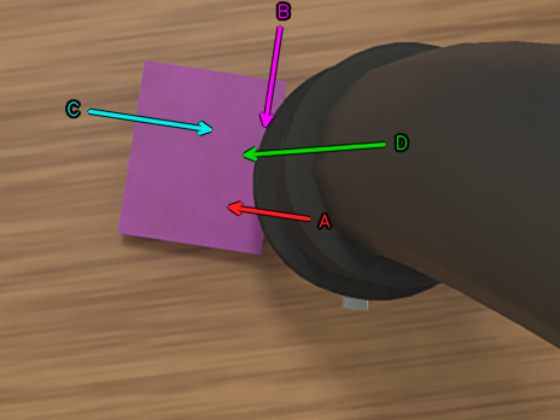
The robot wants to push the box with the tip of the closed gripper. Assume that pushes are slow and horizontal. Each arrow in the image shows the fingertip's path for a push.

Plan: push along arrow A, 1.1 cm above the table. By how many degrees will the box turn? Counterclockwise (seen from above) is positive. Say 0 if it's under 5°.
-8
